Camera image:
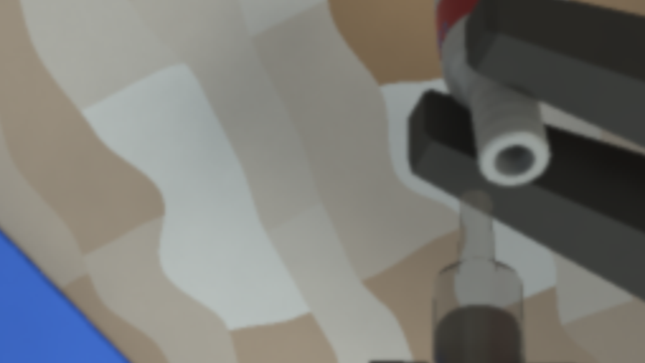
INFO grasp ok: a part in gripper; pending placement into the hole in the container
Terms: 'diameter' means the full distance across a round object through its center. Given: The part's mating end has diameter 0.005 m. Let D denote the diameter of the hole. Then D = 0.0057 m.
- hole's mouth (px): [514, 161]
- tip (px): [475, 200]
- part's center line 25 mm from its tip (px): [478, 348]
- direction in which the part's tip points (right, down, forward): [0.09, -0.79, 0.61]
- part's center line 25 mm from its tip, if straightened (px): [494, 341]
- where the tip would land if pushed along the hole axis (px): [469, 156]

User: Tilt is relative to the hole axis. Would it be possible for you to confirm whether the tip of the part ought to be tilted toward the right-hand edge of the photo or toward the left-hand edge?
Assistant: It ought to be tilted toward the left-hand edge.

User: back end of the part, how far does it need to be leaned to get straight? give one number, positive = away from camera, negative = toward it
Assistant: -2°

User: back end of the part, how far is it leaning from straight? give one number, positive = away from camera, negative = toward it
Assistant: +2°

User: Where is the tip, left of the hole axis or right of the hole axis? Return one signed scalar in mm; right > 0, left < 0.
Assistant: -6

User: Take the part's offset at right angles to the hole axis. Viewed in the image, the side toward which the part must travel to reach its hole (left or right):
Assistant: Right

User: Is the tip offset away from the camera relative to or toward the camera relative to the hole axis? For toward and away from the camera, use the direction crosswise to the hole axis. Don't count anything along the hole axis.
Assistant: toward

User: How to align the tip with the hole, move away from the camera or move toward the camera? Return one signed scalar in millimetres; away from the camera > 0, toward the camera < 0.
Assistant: 2
